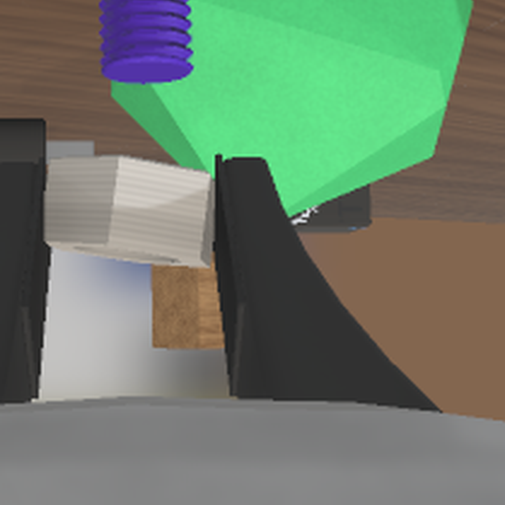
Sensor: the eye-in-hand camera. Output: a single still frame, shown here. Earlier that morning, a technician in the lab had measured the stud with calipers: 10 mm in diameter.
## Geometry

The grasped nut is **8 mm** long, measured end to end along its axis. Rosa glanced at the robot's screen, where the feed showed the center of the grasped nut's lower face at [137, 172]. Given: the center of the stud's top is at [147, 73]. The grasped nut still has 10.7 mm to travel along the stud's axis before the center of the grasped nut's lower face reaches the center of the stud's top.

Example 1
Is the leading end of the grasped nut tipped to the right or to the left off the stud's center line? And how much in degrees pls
Right, 8 degrees

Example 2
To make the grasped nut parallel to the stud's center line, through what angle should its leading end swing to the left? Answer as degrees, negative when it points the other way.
8

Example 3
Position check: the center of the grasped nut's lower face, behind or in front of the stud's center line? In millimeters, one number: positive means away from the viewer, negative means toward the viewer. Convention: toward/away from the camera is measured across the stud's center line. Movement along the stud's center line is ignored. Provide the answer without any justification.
-1.4

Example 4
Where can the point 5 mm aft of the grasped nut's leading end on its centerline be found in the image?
[131, 220]

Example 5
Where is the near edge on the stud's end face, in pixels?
[147, 61]

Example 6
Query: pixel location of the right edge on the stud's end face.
[192, 72]

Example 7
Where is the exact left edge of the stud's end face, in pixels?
[101, 74]

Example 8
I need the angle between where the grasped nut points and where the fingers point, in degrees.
47 degrees

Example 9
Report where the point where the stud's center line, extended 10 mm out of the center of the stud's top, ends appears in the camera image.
[149, 167]

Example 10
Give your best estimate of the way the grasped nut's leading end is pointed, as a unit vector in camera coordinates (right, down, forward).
[0.13, -0.98, 0.11]

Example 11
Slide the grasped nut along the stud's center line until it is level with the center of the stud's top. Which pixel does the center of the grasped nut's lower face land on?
[134, 70]
